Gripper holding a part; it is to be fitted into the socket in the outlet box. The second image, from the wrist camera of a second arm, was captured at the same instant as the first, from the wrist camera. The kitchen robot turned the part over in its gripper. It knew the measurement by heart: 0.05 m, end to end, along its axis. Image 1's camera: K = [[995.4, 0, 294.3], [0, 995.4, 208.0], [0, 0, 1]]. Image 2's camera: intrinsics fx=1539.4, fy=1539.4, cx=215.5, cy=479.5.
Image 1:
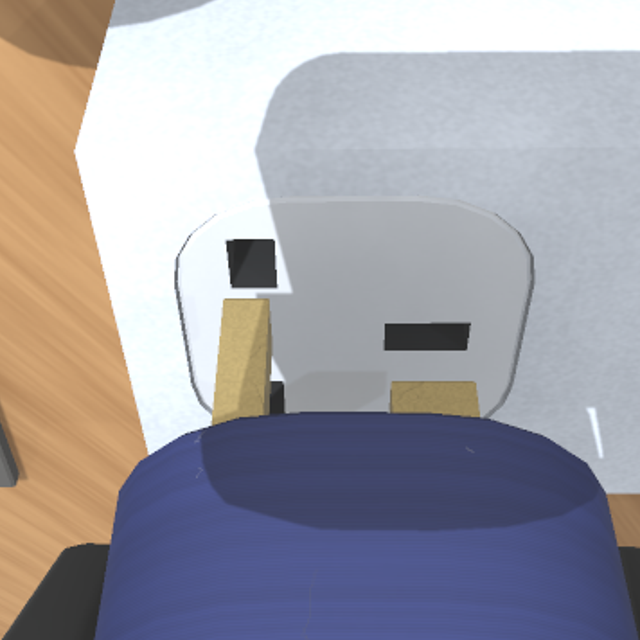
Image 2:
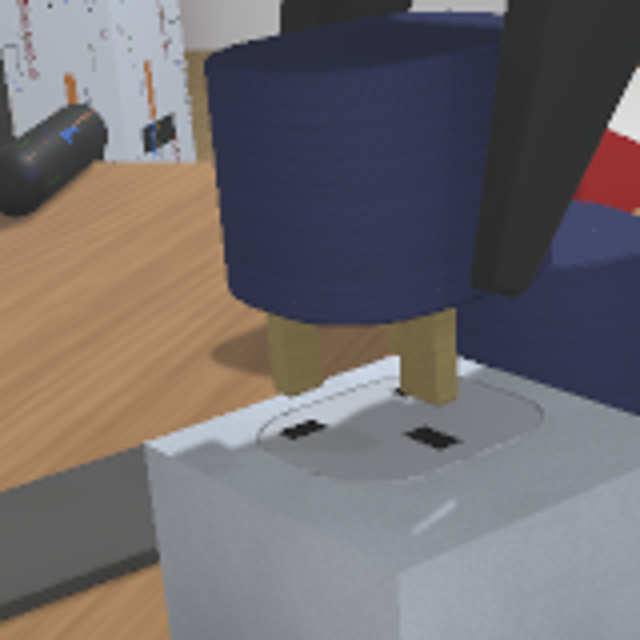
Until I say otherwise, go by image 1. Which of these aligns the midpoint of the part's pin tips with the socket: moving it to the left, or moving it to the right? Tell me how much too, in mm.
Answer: 0 mm

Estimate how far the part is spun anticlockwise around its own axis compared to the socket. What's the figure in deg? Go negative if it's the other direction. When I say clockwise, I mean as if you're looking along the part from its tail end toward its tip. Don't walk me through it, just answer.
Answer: 0

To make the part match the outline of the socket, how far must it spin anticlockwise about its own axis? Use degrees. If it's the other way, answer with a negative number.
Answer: 0

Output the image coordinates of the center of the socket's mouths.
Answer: (352, 337)

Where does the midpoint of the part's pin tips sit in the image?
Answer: (353, 389)

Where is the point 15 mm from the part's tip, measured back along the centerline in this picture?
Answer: (357, 534)

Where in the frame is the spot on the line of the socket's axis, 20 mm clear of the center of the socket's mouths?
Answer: (356, 519)

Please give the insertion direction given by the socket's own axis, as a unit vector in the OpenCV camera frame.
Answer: [0.02, -0.70, 0.71]

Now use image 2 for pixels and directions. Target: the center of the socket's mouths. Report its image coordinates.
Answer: (399, 424)

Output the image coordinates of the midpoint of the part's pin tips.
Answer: (396, 385)

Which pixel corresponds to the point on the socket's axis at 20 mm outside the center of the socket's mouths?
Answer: (391, 297)

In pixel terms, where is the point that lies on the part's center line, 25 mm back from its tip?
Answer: (386, 220)

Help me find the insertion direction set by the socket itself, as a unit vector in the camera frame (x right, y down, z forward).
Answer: [0.11, 0.91, 0.41]

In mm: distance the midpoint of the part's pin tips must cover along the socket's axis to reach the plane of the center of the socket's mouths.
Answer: 6 mm

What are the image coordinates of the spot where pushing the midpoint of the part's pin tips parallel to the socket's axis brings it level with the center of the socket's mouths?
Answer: (398, 424)

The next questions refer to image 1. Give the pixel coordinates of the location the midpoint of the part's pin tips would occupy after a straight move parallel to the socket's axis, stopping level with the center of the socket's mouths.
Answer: (352, 337)
